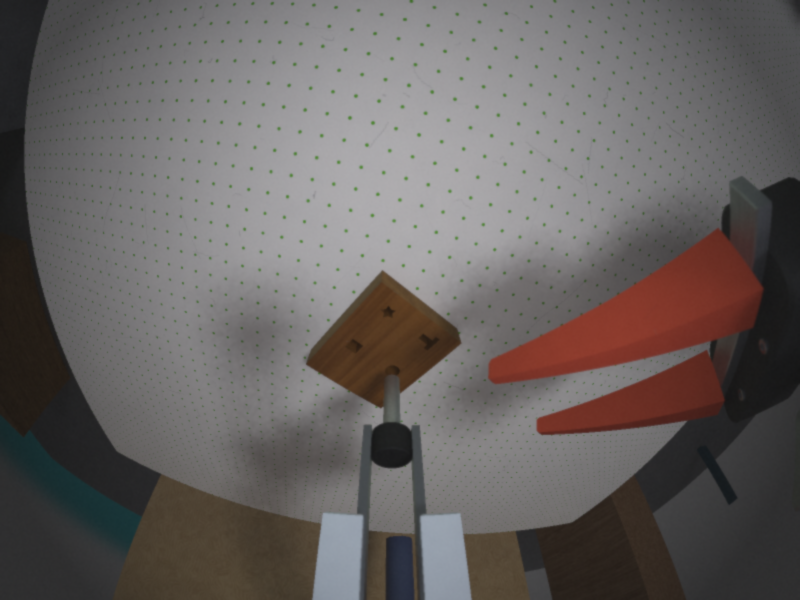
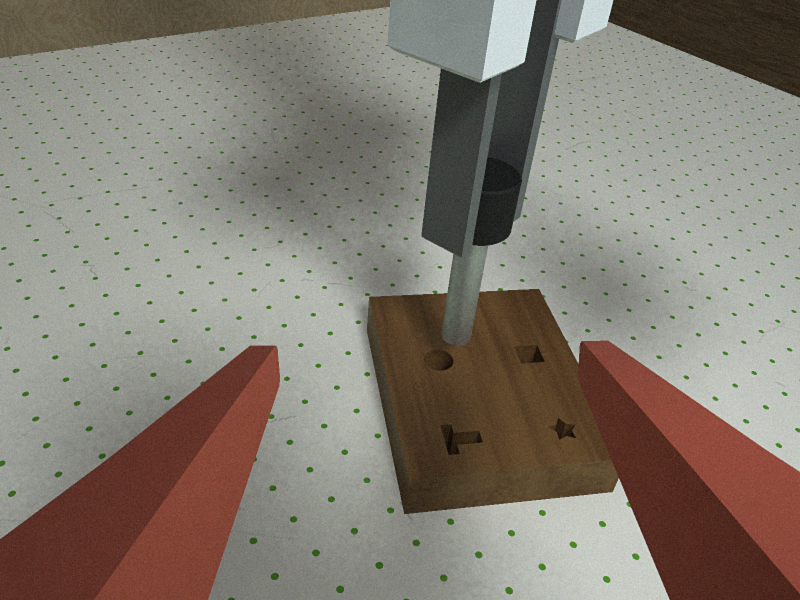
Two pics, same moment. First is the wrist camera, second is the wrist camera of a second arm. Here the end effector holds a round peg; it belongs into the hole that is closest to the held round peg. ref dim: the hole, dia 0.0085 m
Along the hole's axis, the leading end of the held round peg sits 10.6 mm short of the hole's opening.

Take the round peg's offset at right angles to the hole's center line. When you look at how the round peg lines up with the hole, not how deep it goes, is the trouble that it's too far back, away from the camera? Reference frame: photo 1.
No

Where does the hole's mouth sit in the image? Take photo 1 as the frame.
(392, 371)

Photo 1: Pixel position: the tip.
(391, 378)

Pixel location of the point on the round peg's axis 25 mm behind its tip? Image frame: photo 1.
(391, 414)

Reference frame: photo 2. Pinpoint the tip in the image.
(455, 338)

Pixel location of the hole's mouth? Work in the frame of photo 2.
(438, 359)

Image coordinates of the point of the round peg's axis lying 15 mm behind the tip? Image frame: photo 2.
(462, 295)

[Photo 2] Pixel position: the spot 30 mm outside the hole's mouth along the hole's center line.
(452, 274)

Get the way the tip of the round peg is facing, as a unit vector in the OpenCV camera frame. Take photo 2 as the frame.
[-0.08, 0.78, 0.62]

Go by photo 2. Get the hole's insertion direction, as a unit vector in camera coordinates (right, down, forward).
[-0.08, 0.78, 0.62]

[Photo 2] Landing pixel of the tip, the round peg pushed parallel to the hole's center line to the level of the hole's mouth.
(450, 366)

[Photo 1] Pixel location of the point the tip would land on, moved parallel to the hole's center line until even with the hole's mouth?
(392, 365)
